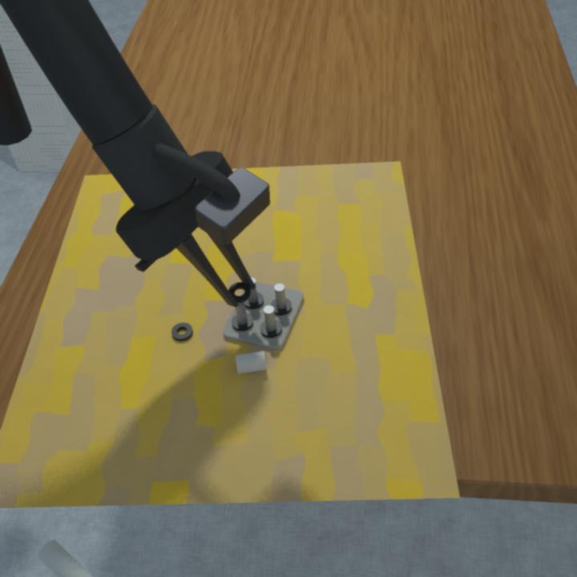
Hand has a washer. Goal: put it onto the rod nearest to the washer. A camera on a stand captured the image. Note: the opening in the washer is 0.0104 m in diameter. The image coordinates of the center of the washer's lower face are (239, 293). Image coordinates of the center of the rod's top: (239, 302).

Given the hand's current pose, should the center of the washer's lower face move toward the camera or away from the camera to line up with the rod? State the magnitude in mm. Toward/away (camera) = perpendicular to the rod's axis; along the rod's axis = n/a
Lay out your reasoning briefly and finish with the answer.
Bottom at (239, 293), rod at (239, 302)
Gap along the axis ≈ 11.1 mm
Pushed straight on, it lands at (241, 301)
Its miss has a component of 1.2 px away from the camera
Scale that way ≈ 0.75 px/mm
Offset = 1.2 / 0.75 = 1.6 mm
Final answer: 1.6 mm toward
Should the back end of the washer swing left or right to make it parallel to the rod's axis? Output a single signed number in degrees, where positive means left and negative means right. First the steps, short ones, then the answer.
Bottom at (239, 293)
10 mm back along its center line: (238, 287)
If it were straight, that would be at (238, 286)
The difference has a component of 0.4 px left
At about 1.05 px/mm, that's 0.4 / 1.05 = 0.4 mm
Its back end leans asin(0.4 / 10) = 2° that way, so its bottom points right
Final answer: -2
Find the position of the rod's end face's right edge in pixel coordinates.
(244, 302)
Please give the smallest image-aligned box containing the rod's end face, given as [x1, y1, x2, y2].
[234, 299, 244, 306]
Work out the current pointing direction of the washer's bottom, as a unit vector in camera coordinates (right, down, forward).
[0.07, 0.55, 0.83]
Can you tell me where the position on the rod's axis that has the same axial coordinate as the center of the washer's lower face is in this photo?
(238, 295)
